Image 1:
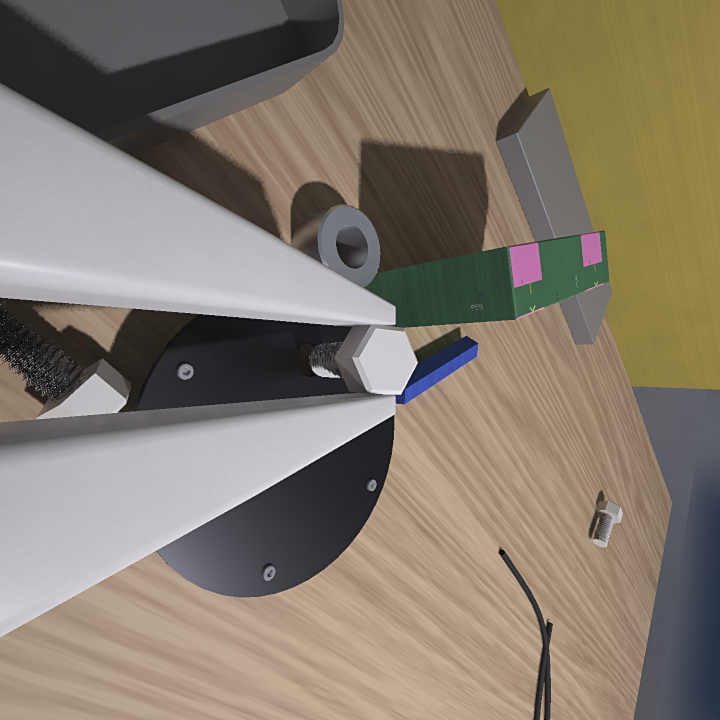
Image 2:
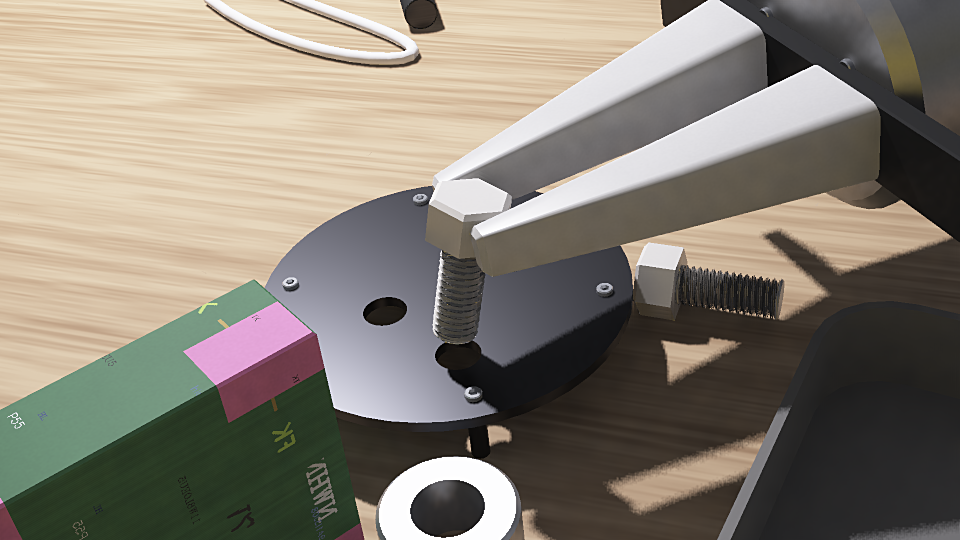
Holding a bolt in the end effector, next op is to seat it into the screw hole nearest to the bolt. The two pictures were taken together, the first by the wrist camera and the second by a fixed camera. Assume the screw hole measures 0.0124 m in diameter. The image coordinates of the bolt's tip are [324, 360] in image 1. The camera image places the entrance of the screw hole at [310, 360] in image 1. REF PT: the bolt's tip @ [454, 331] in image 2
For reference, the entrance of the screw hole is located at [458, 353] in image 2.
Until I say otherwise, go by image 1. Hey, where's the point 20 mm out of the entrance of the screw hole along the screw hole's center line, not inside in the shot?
[346, 360]

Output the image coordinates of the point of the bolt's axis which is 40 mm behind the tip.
[387, 360]

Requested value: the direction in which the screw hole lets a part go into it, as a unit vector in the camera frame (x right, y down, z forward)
[-0.68, 0.00, 0.73]

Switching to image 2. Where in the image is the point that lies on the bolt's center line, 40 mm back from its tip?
[471, 197]

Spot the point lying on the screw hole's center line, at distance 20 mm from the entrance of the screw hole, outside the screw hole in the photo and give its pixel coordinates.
[450, 295]

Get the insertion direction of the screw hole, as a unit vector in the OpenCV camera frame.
[0.09, 0.79, 0.61]

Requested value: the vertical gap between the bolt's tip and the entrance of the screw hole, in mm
8 mm

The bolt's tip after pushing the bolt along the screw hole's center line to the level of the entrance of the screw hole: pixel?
[457, 353]

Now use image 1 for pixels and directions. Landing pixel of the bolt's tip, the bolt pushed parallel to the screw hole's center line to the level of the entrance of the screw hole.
[310, 360]

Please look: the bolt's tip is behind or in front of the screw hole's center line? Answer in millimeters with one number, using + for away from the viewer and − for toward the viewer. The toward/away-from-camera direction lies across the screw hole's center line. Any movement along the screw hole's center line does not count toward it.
0

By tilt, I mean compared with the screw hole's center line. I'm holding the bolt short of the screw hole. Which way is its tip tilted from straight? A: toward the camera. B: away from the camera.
B

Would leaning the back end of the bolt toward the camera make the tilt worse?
Yes
